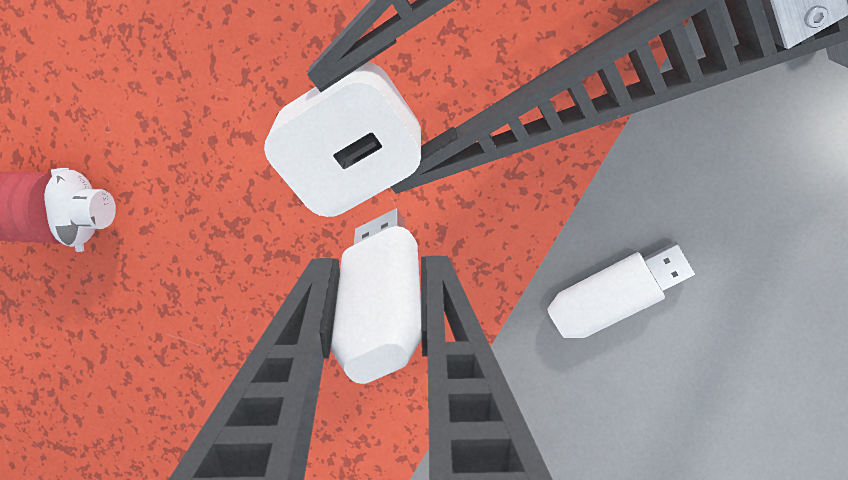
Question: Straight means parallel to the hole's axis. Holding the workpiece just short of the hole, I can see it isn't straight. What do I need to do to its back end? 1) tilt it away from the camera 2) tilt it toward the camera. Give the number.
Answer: 1

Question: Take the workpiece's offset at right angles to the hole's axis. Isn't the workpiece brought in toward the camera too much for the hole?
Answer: No

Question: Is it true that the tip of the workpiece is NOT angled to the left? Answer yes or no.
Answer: no

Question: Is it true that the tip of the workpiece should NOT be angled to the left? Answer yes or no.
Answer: yes

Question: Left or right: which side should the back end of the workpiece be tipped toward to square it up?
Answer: Left

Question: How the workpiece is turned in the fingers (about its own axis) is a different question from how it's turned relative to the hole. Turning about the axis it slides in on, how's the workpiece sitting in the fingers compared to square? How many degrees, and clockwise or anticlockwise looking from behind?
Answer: 27 degrees anticlockwise

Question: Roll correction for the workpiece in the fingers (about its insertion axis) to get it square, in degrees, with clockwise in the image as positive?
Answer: 27°

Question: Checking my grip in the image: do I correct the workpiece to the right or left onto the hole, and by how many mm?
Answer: Left, 8 mm

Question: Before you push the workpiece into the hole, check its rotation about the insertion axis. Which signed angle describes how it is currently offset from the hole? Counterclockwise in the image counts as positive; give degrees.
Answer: -3°
